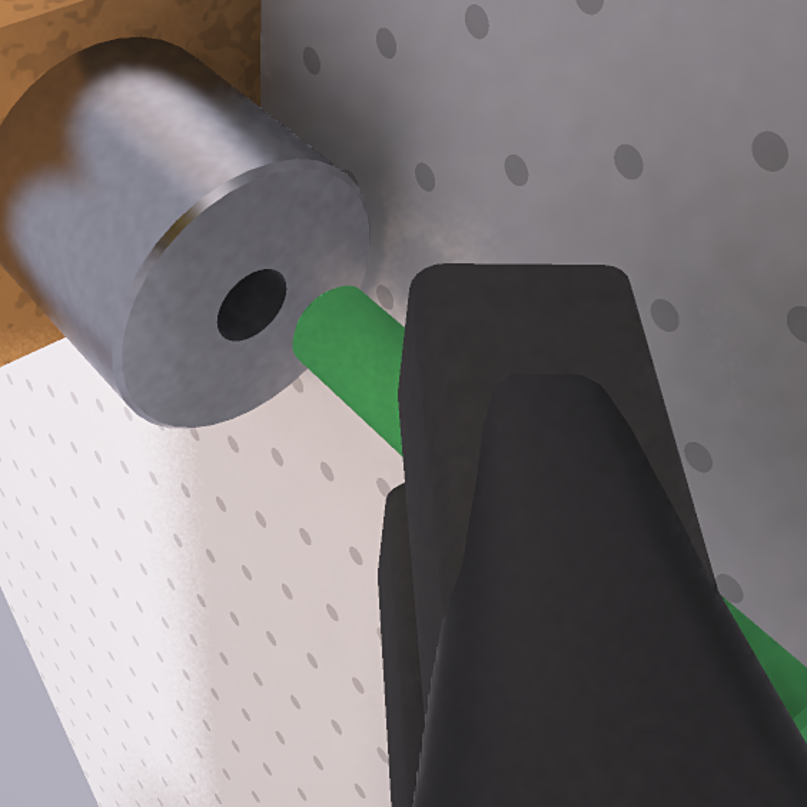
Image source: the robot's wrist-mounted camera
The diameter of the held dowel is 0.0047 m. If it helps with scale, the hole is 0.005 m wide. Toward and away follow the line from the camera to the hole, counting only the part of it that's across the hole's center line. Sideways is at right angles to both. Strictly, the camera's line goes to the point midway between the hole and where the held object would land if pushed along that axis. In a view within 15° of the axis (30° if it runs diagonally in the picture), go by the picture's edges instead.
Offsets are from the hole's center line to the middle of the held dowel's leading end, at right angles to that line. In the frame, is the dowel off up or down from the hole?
up

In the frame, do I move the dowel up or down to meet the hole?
down

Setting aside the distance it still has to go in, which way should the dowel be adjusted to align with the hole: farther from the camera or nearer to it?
Farther

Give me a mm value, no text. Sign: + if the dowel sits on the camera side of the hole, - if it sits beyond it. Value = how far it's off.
6.3

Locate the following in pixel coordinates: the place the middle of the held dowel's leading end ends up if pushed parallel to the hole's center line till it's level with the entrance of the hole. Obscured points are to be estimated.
[224, 231]

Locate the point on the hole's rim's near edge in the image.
[232, 288]

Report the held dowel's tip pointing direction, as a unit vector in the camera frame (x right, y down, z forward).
[-0.60, -0.59, 0.54]

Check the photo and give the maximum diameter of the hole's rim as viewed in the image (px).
86 px

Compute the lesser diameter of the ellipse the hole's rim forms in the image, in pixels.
51 px

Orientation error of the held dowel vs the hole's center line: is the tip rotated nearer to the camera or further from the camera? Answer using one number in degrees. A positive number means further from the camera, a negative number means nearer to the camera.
0.0

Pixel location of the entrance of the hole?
[252, 305]

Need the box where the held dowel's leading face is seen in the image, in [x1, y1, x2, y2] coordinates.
[294, 288, 354, 351]

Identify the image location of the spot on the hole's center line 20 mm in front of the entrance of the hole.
[487, 523]

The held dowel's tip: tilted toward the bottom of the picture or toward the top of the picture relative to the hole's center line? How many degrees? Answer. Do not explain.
0.0°

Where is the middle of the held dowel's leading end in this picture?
[324, 320]

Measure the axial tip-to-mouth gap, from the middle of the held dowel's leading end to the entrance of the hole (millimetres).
8.8 mm

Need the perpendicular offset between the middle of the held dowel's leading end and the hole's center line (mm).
6.6 mm
